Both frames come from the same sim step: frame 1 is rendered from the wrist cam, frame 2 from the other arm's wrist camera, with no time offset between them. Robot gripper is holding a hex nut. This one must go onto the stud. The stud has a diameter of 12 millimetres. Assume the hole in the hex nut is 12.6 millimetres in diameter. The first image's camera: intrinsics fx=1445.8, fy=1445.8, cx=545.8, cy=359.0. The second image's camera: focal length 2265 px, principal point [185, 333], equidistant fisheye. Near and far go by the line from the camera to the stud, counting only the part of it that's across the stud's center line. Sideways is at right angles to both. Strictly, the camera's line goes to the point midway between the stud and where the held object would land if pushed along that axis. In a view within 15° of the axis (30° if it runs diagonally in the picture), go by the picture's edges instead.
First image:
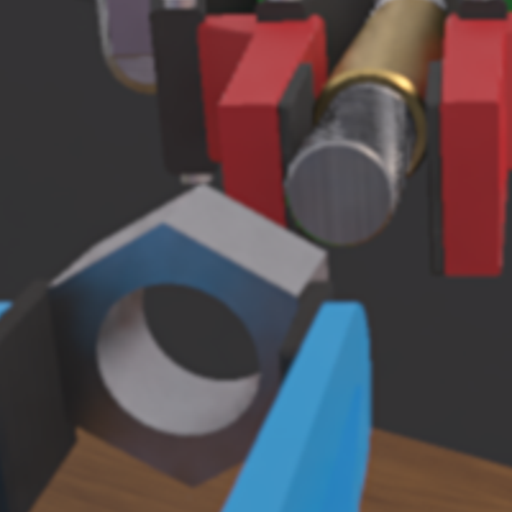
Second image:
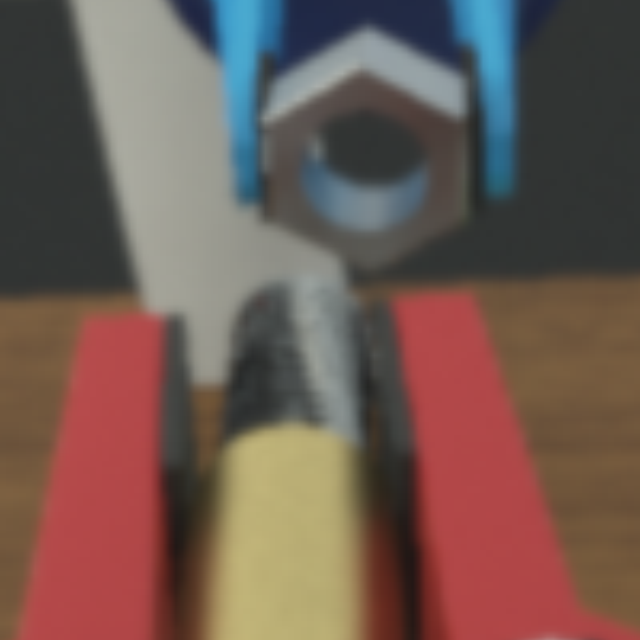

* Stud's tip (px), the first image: [340, 194]
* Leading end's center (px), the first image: [216, 312]
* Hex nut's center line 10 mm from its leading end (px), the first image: [179, 359]
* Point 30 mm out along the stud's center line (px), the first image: [294, 292]
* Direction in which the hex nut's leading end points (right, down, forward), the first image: [0.08, -0.39, 0.92]
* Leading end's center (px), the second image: [365, 170]
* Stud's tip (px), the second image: [301, 335]
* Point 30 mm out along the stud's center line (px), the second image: [306, 193]
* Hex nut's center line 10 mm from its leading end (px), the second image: [371, 132]
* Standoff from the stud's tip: 34.9 mm
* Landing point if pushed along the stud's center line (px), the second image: [368, 332]
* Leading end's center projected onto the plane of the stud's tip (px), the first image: [286, 194]
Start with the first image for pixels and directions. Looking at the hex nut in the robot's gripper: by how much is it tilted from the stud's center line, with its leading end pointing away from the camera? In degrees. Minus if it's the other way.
-3
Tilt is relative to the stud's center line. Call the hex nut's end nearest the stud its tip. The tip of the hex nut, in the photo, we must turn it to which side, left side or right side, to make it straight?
left
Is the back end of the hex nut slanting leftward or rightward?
It slants leftward.
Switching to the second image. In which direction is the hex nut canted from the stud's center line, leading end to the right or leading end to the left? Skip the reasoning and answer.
Left
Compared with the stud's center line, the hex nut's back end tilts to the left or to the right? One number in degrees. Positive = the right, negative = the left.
4
